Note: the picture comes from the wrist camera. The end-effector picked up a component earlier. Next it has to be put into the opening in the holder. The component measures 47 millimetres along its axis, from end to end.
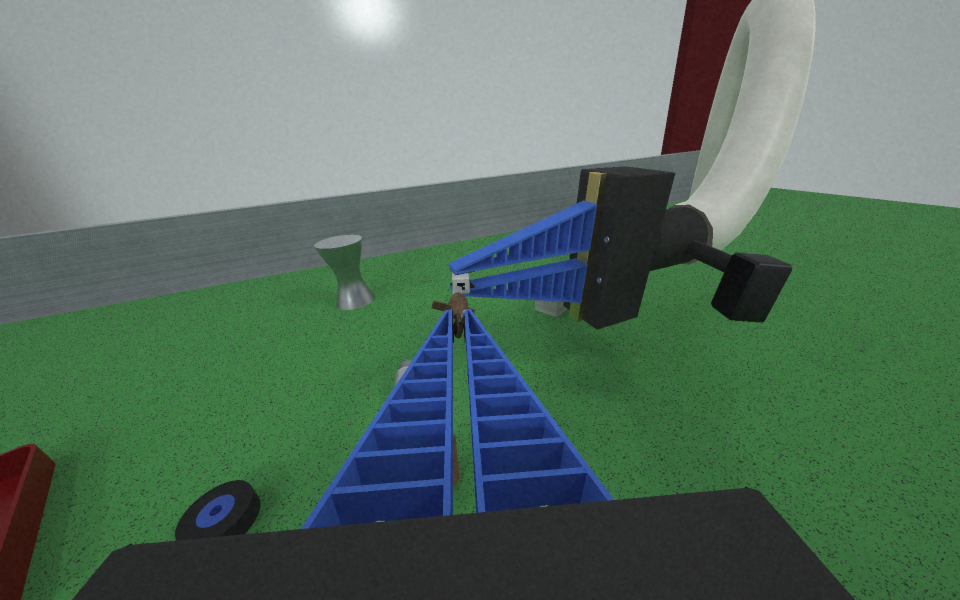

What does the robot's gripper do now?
Swing the component's rear end 6° towards the camera, pivoting on its tip. Twist it 20° counterclockwise, as seen from its rear end. Shift the component 2.2 mm right and 0.8 mm towards the camera. Then slide it straight in.
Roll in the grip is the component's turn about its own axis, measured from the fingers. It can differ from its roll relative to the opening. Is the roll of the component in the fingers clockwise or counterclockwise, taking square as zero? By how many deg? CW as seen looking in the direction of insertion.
Hard to tell from this view: somewhere between 52° clockwise and 11° clockwise. A closer look or another angle would help.
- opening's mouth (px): [460, 286]
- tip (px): [457, 288]
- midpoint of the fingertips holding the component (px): [458, 319]
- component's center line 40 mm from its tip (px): [458, 326]
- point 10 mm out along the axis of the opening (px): [461, 293]
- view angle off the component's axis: 32°
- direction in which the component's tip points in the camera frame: [-0.09, -0.57, 0.82]
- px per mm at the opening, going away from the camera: 1.4
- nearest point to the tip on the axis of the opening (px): [460, 287]
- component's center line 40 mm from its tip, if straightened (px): [458, 320]
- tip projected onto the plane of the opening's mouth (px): [457, 287]
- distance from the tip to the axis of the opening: 2.3 mm
